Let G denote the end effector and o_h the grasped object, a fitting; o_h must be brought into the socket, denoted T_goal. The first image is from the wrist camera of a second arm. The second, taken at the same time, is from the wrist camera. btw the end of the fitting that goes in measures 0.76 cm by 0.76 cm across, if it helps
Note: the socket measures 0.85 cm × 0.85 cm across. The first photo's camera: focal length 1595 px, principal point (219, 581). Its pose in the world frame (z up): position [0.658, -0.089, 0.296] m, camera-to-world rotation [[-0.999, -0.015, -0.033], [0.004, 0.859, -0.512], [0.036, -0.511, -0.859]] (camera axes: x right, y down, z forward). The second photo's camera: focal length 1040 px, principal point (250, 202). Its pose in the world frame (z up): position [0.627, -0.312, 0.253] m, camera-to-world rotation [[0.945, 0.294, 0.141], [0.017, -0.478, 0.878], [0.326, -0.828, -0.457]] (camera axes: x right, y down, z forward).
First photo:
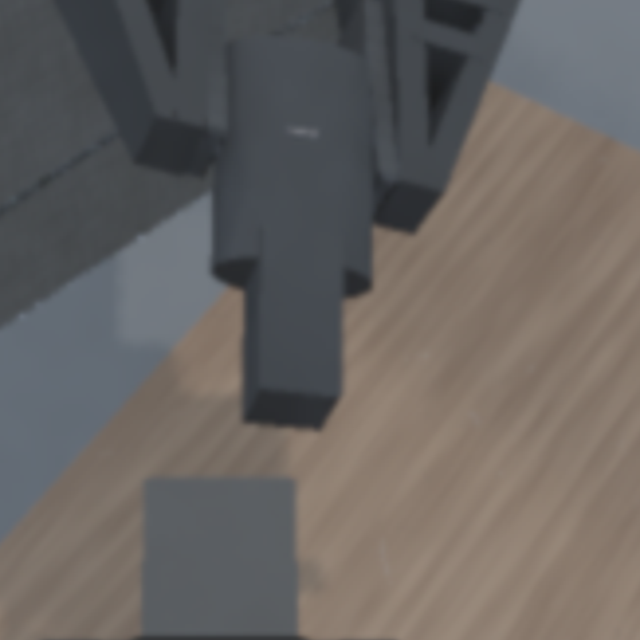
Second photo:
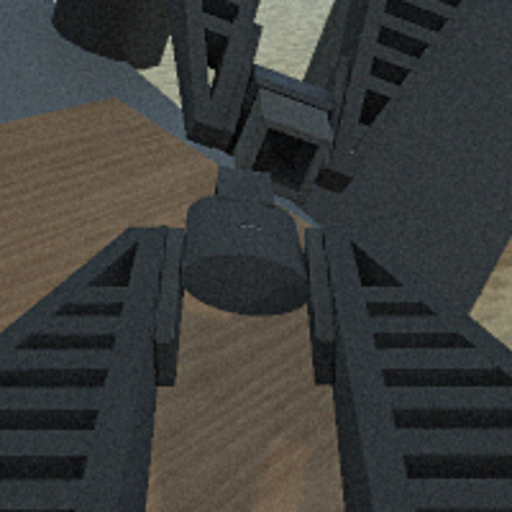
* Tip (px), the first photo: (291, 410)
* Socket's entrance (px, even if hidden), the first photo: (219, 510)
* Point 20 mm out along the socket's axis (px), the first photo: (219, 311)
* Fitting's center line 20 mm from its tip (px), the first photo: (293, 215)
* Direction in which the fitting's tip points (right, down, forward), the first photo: [-0.02, 0.94, -0.33]
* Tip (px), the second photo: (240, 192)
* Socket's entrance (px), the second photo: (283, 160)
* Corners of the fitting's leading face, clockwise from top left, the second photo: (219, 164), (269, 172), (260, 220), (210, 212)
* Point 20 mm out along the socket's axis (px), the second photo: (290, 210)
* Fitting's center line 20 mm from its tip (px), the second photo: (242, 237)
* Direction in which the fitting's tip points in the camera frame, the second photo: [-0.03, -0.30, 0.95]
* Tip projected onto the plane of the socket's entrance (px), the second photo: (239, 165)
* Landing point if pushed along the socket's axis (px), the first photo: (293, 527)
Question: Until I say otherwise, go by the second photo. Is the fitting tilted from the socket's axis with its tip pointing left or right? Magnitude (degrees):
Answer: 1° left
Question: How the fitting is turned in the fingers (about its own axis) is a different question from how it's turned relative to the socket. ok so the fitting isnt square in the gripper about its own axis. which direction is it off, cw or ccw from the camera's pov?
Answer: cw
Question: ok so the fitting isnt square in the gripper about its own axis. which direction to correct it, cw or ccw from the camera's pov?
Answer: ccw
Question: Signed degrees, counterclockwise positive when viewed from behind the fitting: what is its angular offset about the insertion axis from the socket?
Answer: +11
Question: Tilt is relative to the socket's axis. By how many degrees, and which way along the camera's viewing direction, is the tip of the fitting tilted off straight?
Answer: 6° away from the camera
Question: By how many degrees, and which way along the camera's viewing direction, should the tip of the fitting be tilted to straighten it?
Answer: 6° toward the camera
